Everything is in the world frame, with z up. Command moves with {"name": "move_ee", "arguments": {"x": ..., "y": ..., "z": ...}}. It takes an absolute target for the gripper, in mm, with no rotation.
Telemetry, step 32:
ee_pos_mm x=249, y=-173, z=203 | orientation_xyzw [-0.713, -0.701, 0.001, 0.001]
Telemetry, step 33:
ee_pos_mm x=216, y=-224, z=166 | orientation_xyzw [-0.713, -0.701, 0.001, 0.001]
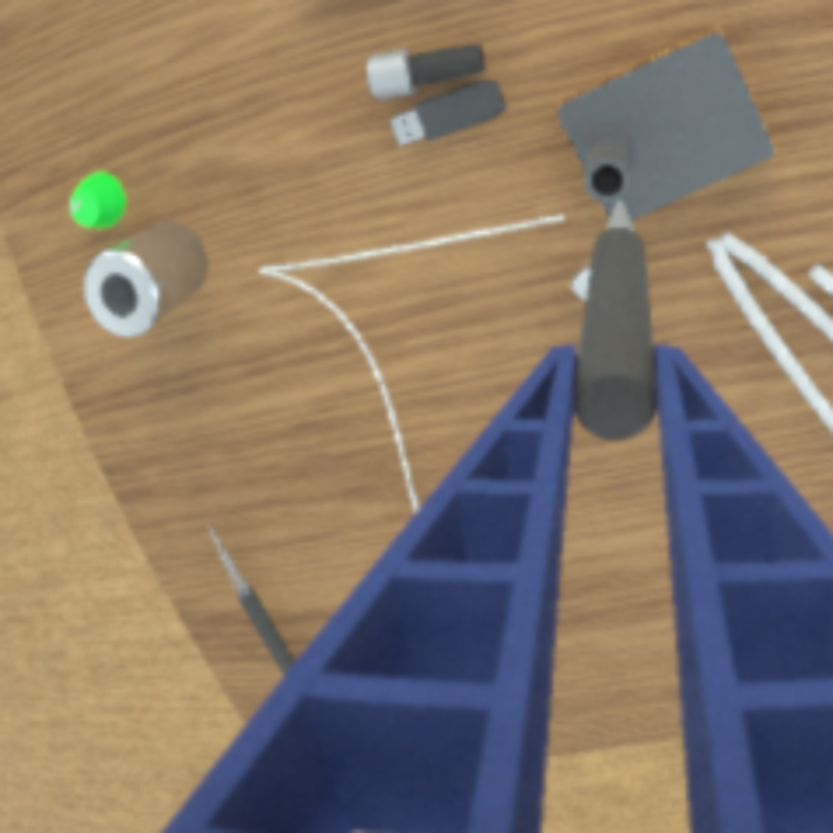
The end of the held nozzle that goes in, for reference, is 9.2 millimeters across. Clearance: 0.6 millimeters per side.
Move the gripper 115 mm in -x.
{"name": "move_ee", "arguments": {"x": 101, "y": -224, "z": 166}}
